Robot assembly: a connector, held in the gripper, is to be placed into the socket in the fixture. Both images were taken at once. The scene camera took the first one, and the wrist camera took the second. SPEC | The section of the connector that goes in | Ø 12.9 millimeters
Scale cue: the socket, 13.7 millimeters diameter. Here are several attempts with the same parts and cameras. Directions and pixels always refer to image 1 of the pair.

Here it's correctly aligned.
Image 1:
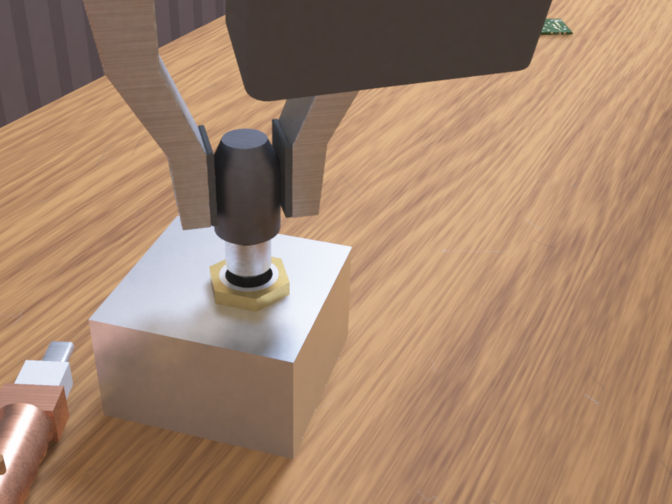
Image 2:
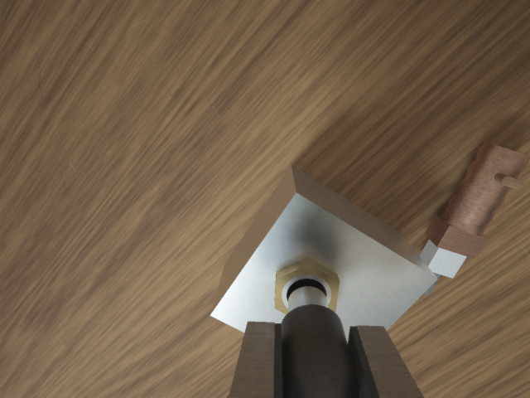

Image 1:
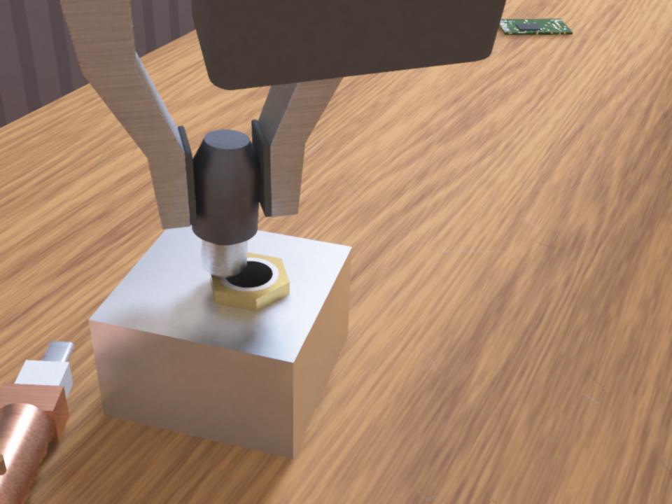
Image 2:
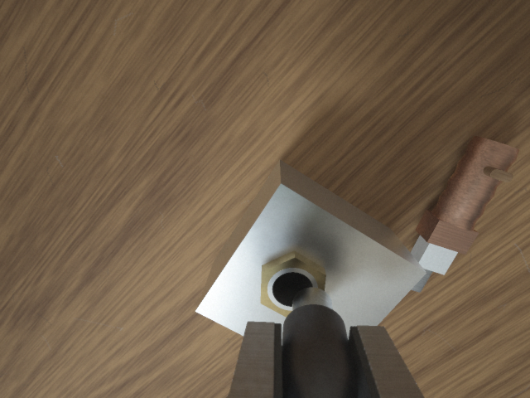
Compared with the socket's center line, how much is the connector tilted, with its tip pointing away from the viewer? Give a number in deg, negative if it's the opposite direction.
0

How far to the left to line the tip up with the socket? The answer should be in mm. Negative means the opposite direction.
-7

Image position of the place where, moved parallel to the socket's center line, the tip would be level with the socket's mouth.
(224,270)

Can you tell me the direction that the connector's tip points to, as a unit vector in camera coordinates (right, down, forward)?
[-0.09, 0.84, 0.54]

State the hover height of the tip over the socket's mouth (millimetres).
0 mm

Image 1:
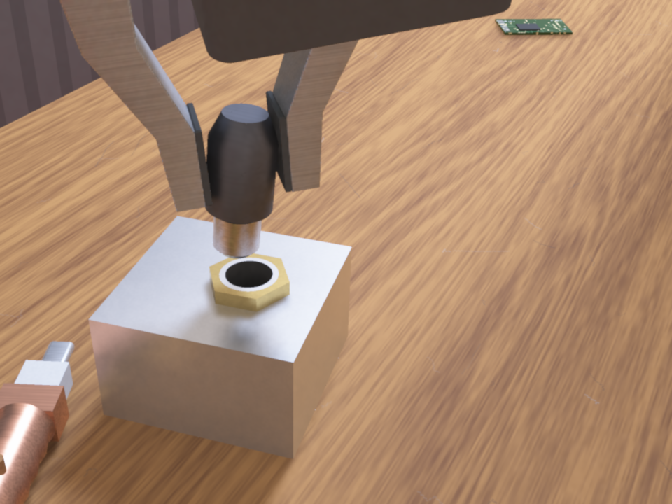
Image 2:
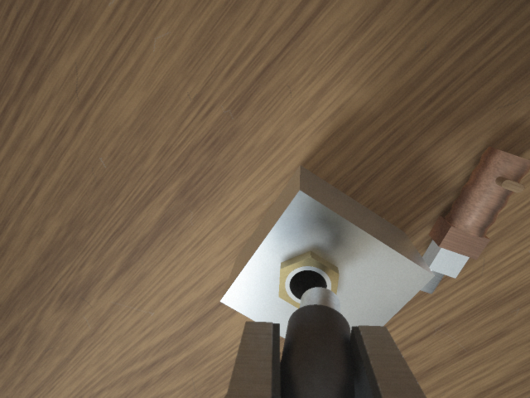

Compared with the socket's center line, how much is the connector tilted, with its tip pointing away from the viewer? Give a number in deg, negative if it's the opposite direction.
-1

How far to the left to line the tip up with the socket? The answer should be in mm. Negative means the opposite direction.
-3

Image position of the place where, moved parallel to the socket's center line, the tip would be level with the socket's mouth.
(237,279)

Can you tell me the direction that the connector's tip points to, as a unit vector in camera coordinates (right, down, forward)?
[-0.12, 0.84, 0.53]

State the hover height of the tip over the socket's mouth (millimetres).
10 mm

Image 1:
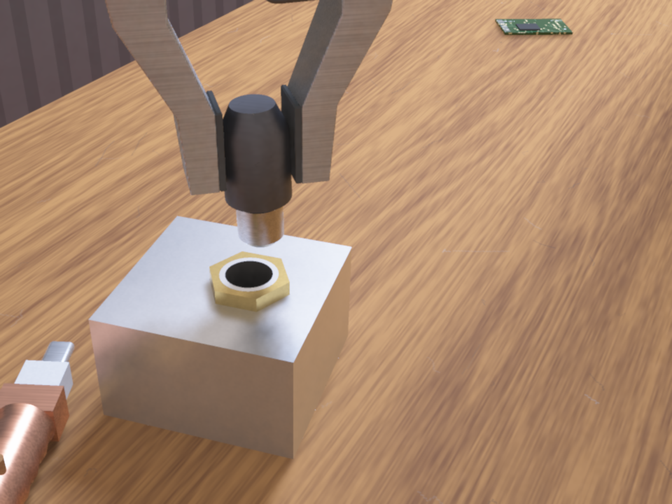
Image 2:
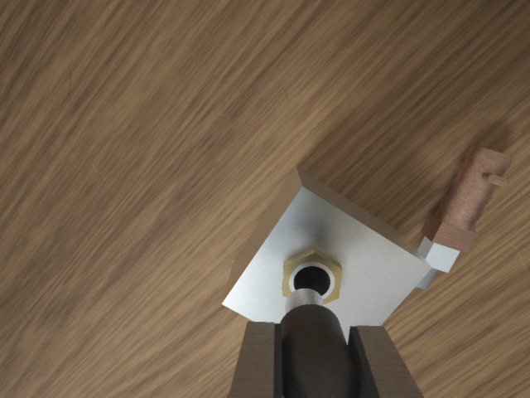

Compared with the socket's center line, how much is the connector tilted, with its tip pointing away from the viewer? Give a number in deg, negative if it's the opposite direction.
0

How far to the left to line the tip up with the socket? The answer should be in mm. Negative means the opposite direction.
4

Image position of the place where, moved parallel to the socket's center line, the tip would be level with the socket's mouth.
(262,271)

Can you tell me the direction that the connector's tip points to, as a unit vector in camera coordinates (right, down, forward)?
[0.01, 0.83, 0.56]

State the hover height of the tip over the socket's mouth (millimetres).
11 mm
